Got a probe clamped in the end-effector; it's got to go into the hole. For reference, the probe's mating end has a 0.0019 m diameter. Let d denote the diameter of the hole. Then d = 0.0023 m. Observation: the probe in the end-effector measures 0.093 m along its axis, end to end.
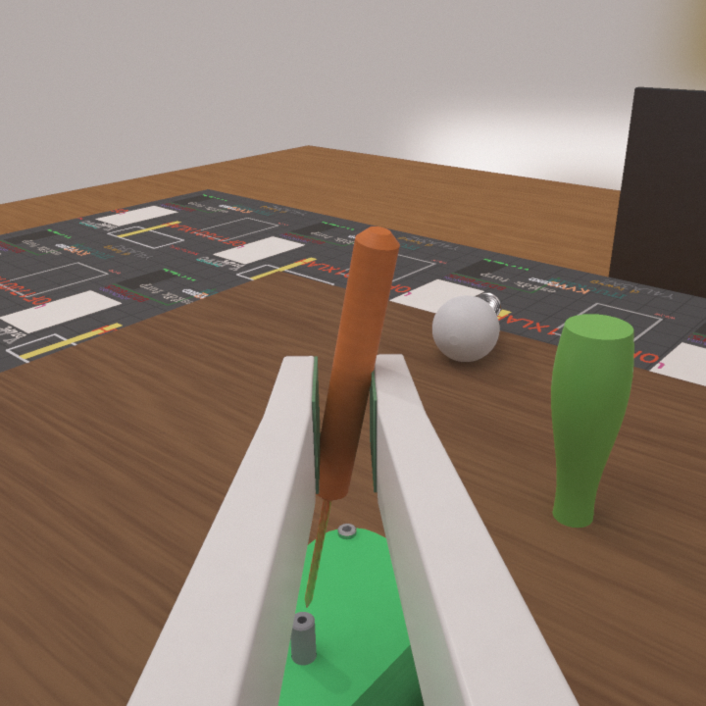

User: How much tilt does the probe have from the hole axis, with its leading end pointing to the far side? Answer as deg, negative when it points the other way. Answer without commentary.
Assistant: 5
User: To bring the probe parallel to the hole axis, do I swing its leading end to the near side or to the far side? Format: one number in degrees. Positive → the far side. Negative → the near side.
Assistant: -5
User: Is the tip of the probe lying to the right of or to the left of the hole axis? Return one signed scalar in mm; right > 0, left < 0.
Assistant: 1.3
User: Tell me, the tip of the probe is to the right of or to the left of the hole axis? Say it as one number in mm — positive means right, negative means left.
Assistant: 1.3
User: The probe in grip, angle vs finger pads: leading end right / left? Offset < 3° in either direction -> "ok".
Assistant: Left
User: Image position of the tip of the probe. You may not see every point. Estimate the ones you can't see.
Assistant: (306, 607)
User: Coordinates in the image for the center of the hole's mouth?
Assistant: (302, 619)
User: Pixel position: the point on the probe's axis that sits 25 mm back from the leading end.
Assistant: (322, 527)
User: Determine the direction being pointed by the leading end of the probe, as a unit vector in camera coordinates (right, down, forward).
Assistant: [-0.17, 0.86, 0.48]
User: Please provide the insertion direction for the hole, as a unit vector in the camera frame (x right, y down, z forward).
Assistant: [0.01, 0.90, 0.43]
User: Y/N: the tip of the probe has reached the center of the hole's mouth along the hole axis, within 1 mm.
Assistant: No
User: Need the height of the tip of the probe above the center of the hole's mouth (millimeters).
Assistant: 3.7 mm
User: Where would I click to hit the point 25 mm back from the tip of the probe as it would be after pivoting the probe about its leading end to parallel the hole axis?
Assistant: (302, 520)
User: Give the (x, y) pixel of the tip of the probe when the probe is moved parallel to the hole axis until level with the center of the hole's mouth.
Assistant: (307, 619)
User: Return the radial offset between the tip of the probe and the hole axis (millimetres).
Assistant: 1.3 mm
